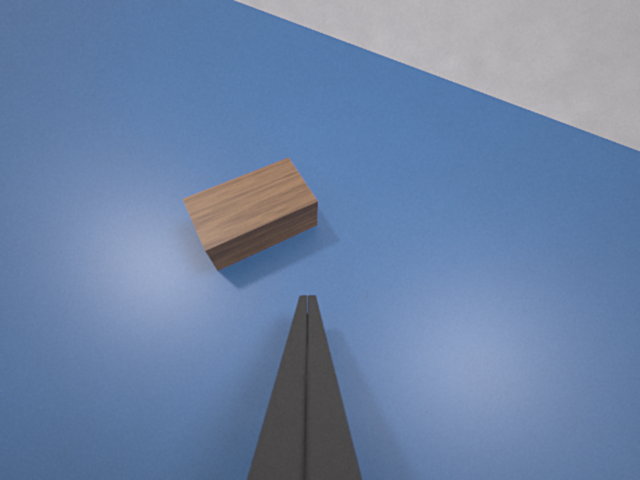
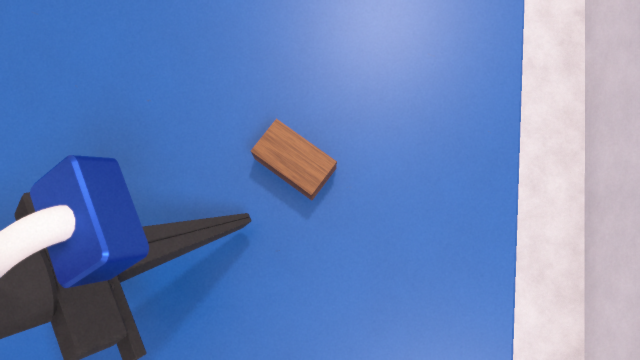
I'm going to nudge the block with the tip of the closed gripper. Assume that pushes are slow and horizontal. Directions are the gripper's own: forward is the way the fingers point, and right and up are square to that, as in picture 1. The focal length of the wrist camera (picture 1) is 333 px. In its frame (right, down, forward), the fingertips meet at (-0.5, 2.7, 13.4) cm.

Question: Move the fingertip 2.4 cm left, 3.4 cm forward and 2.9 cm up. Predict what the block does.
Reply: It slides along with almost no turn.
